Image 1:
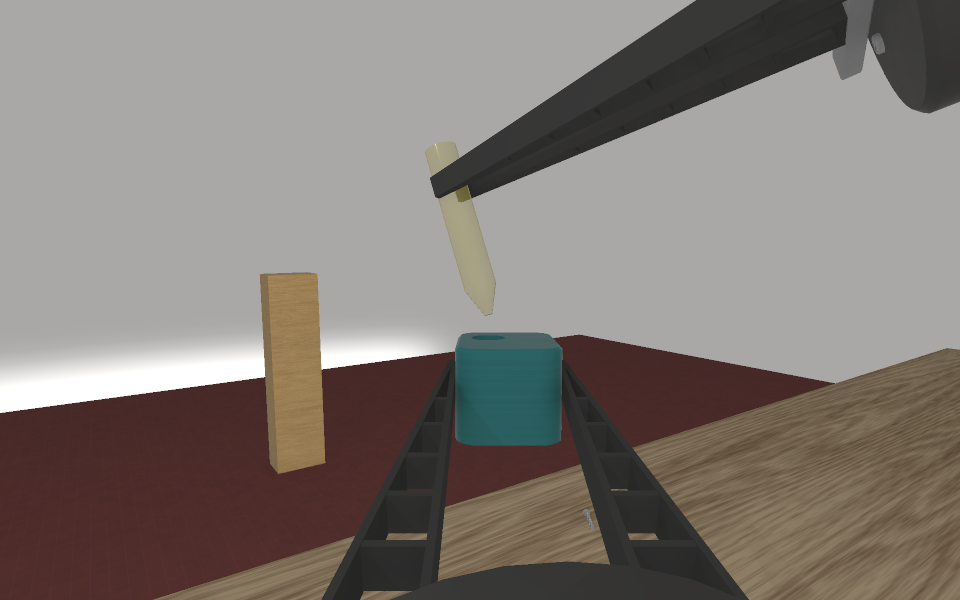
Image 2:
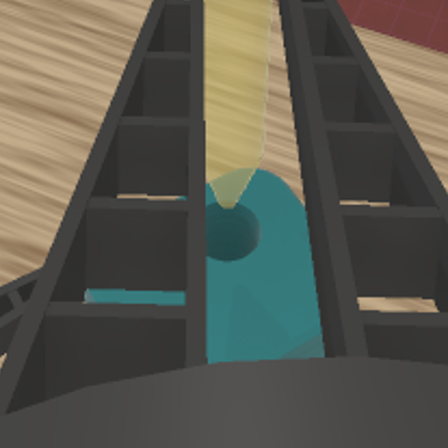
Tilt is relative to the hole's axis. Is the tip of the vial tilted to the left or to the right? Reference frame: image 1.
The tip is tilted to the right.
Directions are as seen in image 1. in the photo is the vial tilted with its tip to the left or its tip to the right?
right
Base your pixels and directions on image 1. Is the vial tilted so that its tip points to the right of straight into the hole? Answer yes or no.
yes
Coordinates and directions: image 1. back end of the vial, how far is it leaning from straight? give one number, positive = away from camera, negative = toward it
+11°
